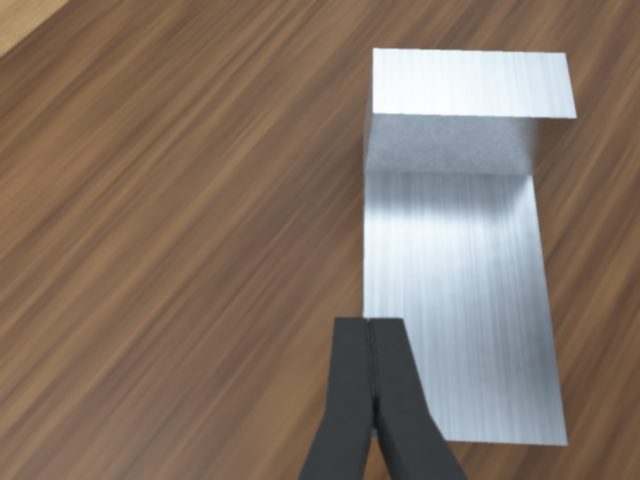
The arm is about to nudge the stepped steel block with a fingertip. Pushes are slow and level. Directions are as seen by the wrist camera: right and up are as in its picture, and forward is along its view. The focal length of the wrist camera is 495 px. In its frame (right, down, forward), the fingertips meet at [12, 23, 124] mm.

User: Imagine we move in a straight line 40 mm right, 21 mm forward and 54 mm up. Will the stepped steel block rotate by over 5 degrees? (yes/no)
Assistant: no
